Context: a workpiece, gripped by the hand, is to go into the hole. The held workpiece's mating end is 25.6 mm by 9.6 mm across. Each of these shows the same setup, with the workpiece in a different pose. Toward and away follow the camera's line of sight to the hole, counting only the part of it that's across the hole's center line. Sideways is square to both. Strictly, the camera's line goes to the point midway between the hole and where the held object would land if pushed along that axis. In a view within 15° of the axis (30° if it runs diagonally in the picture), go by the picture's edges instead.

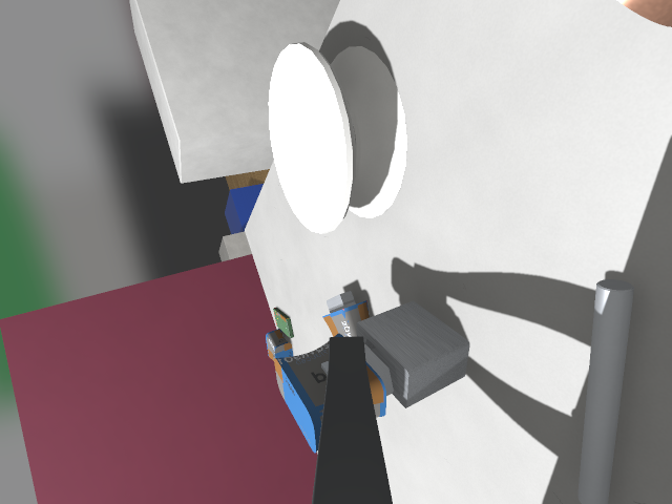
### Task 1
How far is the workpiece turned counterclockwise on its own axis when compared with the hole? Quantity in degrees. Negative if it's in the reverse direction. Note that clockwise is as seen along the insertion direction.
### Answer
0
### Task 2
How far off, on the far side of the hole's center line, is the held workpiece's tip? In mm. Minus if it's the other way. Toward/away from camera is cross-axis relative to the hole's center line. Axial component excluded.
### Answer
0
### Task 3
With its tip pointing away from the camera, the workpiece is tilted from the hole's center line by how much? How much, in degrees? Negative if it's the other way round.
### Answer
0
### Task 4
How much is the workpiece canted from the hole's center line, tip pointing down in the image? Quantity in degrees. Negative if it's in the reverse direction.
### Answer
0
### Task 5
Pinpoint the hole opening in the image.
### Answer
(379, 362)
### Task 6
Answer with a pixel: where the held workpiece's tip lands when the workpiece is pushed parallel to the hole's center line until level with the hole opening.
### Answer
(379, 362)
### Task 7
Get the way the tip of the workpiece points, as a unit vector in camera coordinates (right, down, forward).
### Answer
[0.87, -0.25, 0.42]

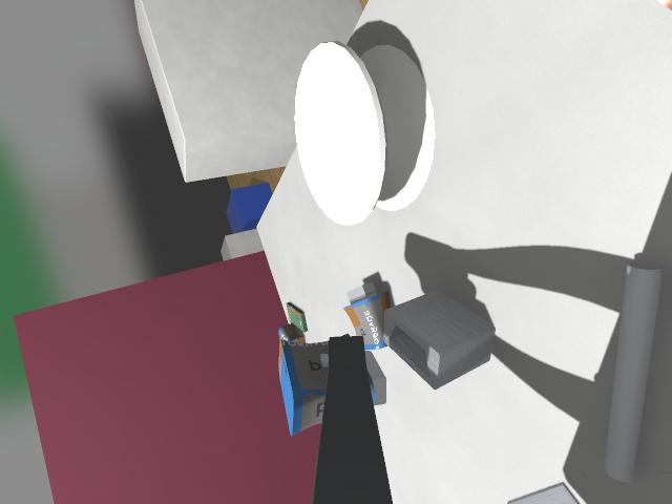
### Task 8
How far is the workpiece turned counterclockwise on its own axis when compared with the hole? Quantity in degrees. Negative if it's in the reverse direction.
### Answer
1
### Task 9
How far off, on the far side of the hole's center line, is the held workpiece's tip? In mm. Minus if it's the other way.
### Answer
-1
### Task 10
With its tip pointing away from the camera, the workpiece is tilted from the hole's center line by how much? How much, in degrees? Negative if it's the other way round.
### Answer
-3
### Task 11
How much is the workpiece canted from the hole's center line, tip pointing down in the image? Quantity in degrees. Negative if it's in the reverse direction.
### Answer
16
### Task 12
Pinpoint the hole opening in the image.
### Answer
(408, 347)
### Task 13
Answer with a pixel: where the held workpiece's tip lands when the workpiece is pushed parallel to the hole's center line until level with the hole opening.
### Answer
(413, 355)
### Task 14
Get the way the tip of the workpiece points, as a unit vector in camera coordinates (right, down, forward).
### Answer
[0.96, -0.02, 0.28]

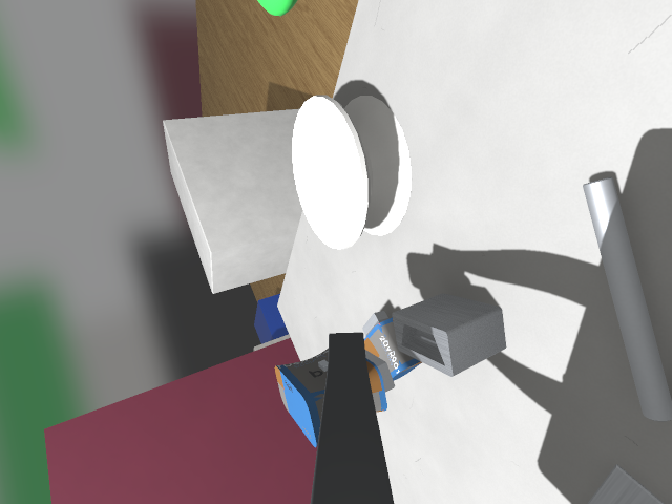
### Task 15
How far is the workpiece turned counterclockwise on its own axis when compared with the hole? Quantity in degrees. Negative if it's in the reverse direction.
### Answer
-1
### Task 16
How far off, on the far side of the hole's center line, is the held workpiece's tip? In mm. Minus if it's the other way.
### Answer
4
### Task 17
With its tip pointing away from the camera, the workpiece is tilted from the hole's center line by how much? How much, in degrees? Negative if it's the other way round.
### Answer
-1
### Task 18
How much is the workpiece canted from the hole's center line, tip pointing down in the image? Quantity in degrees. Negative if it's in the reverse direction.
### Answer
0
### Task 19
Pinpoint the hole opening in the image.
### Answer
(419, 342)
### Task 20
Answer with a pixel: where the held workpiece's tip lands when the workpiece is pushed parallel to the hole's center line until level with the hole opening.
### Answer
(417, 346)
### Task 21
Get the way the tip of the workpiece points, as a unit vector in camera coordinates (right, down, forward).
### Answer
[0.87, -0.25, 0.42]

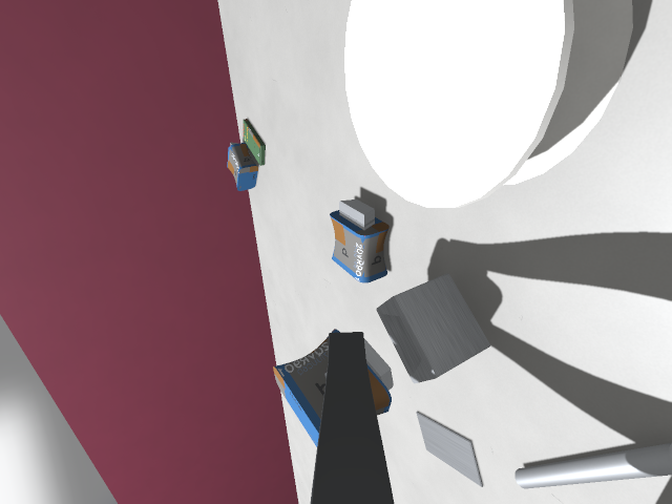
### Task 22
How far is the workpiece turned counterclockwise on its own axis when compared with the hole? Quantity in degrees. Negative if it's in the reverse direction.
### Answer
24
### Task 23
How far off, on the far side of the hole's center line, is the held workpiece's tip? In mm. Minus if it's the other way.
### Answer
3
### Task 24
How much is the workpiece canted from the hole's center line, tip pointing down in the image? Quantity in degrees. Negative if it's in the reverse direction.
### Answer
-7
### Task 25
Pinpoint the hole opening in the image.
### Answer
(403, 340)
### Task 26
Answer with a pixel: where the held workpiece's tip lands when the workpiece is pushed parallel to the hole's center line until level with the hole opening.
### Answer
(402, 344)
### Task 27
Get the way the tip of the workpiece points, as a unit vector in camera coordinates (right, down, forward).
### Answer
[0.81, -0.41, 0.42]

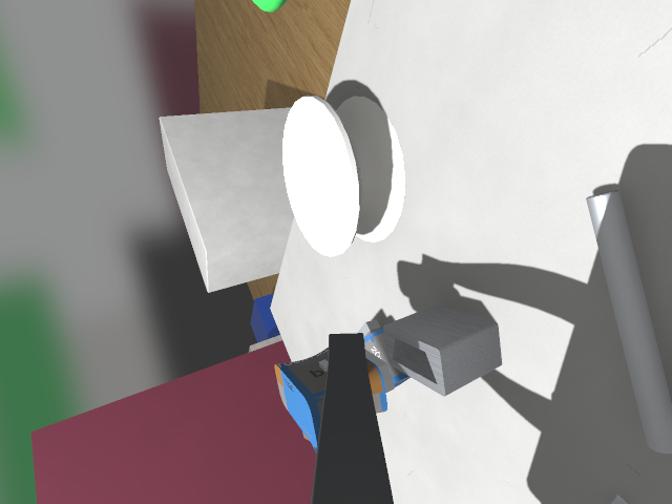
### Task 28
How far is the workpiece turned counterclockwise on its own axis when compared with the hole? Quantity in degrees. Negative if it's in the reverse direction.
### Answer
-2
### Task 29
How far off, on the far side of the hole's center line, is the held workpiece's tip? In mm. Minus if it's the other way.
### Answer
7
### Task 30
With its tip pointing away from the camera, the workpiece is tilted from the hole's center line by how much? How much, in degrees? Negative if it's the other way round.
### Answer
0
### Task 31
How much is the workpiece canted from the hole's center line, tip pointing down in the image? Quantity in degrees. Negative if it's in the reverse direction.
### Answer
0
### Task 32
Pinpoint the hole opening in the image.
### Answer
(411, 357)
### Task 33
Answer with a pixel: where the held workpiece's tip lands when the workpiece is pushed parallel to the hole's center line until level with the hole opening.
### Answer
(400, 354)
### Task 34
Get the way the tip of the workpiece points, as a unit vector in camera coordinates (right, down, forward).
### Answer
[0.87, -0.24, 0.44]

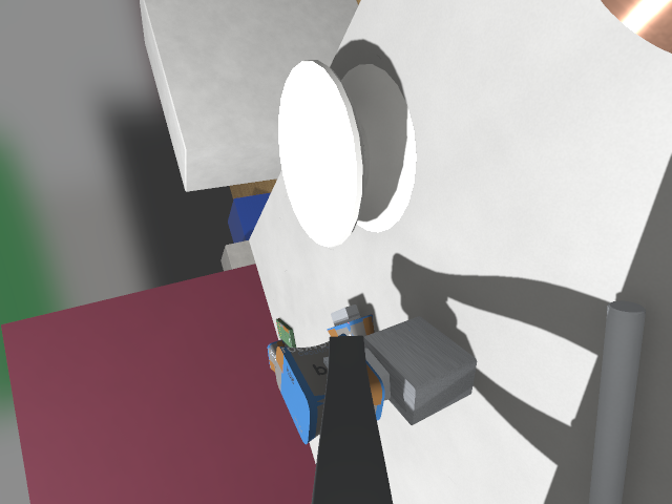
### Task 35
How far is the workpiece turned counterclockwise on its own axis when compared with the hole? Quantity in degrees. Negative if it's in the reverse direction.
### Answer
-1
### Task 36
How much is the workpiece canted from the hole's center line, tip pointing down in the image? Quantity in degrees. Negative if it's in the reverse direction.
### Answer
7
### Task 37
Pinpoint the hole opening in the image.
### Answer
(385, 378)
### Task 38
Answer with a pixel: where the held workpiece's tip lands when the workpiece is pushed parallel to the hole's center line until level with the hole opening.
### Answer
(381, 367)
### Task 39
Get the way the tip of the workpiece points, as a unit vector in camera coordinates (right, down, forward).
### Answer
[0.90, -0.09, 0.43]

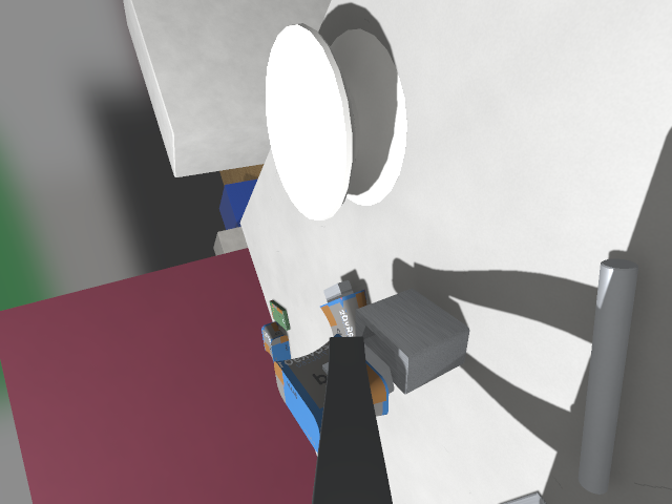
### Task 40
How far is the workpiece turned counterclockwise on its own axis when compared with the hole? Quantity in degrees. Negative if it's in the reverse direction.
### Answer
1
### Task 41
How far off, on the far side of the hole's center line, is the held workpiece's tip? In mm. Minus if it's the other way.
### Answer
4
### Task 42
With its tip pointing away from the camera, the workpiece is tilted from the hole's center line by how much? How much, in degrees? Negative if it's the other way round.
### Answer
1
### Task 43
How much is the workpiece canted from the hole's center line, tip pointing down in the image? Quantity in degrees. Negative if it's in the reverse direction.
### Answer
-2
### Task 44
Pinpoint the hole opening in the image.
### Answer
(379, 349)
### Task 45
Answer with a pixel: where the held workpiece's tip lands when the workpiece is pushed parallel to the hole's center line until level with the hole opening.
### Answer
(380, 361)
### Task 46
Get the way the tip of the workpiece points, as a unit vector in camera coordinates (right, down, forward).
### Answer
[0.84, -0.28, 0.46]

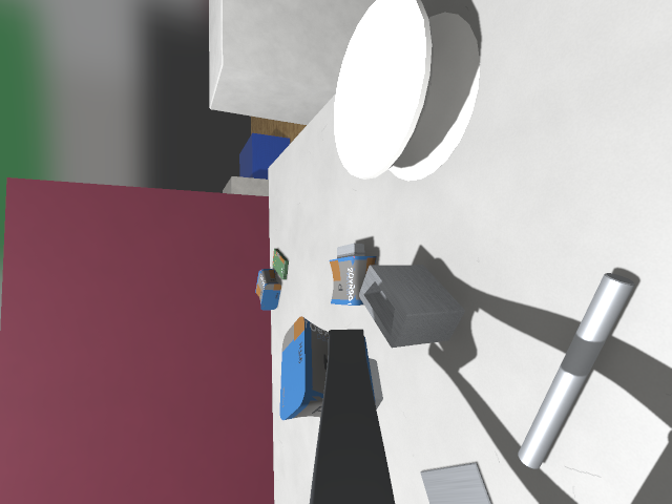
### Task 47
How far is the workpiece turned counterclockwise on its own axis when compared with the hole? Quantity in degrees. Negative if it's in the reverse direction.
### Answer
-13
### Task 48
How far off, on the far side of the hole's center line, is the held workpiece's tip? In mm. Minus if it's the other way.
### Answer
-3
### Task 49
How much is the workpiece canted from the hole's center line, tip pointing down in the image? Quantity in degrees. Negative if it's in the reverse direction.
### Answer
19
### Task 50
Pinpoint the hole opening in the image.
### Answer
(380, 304)
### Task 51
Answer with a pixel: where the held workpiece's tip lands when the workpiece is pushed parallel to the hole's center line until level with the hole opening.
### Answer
(394, 380)
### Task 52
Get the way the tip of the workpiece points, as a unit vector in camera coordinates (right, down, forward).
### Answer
[0.85, 0.34, 0.40]
